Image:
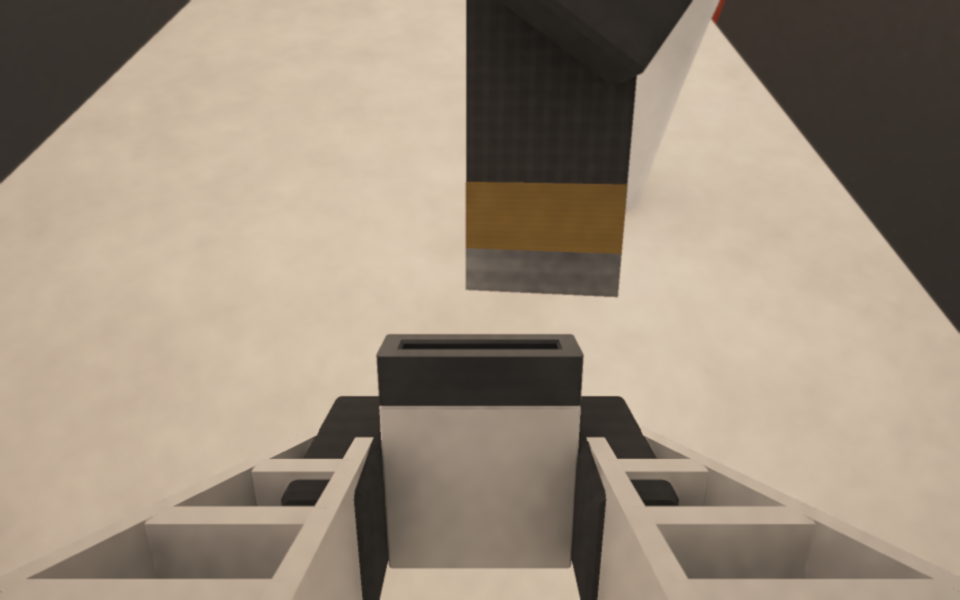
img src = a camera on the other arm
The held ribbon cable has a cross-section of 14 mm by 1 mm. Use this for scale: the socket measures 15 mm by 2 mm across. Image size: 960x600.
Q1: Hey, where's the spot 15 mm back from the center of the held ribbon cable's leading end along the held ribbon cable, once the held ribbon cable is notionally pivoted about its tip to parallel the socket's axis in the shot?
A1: (546, 122)
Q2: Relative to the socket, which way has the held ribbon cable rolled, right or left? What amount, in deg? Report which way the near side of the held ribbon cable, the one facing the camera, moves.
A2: 9 degrees left
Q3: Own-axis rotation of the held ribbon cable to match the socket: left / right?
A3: Right
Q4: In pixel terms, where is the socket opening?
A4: (480, 344)
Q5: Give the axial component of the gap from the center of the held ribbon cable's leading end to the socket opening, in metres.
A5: 0.0053
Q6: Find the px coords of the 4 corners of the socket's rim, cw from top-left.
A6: (403, 340), (556, 340), (559, 348), (400, 348)
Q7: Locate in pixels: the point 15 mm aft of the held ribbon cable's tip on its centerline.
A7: (547, 122)
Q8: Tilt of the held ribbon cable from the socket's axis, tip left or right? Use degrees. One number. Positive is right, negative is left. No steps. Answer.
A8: 0
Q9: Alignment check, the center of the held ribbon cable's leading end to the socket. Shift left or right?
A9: Left
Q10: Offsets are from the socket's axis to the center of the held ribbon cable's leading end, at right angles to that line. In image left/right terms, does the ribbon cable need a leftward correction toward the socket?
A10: Yes
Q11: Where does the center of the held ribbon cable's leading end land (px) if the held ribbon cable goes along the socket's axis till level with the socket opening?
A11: (538, 344)
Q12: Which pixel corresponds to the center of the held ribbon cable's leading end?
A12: (540, 292)
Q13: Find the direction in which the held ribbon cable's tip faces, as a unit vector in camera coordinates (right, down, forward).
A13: [-0.01, 0.96, 0.28]
